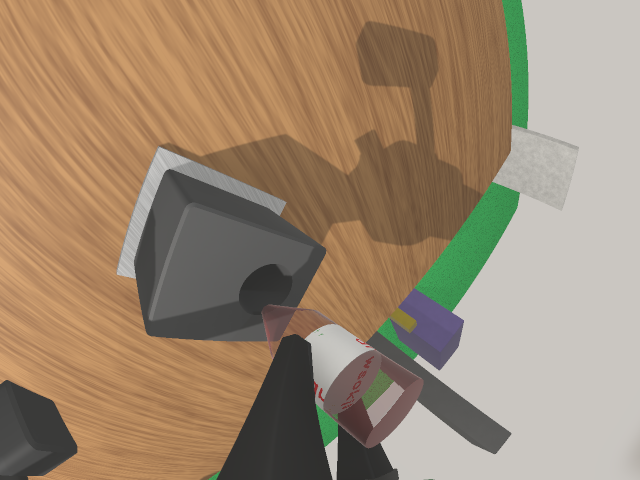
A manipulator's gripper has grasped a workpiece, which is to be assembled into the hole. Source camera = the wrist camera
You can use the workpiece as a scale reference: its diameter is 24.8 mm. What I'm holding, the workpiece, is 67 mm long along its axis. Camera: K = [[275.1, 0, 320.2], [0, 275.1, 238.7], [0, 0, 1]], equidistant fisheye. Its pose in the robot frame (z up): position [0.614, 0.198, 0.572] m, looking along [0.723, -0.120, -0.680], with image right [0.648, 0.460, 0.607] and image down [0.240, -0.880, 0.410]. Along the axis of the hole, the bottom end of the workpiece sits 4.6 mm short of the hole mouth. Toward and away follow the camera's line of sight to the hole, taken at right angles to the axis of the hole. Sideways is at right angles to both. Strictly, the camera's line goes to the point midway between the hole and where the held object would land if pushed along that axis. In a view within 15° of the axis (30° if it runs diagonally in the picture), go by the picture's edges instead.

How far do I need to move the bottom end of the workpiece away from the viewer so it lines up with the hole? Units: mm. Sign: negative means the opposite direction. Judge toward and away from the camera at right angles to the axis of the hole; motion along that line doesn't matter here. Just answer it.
-5.2
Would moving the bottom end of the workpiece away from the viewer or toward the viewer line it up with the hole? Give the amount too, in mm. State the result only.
5.2 mm toward
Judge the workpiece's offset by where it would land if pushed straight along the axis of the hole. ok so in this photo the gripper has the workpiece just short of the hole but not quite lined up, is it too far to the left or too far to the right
too far to the left
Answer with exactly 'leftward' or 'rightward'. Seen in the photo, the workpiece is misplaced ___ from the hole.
leftward
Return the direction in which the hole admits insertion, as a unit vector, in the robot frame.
[0.00, 0.00, -1.00]
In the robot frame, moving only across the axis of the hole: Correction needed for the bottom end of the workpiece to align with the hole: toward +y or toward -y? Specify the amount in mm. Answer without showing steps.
7.1 mm +y
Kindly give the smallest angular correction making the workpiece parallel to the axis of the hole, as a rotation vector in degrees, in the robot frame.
[8, 2, 0]
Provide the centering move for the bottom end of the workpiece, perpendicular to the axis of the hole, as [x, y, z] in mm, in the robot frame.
[-1.6, 7.1, 0.0]
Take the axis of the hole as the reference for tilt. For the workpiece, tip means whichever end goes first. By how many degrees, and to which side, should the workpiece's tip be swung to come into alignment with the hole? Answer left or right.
6 degrees, right
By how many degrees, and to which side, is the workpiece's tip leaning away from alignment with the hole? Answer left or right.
6 degrees, left
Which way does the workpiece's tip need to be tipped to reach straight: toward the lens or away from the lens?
Toward the lens, by 6°.
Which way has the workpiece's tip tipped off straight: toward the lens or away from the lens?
Away from the lens, by 6°.
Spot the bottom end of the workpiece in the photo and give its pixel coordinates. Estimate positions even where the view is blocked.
(268, 311)
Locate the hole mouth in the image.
(266, 290)
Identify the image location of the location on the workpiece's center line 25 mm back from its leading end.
(304, 343)
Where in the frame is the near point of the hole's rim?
(252, 272)
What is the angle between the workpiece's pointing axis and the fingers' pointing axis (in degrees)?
41
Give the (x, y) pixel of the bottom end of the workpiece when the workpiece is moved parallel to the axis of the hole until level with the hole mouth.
(262, 304)
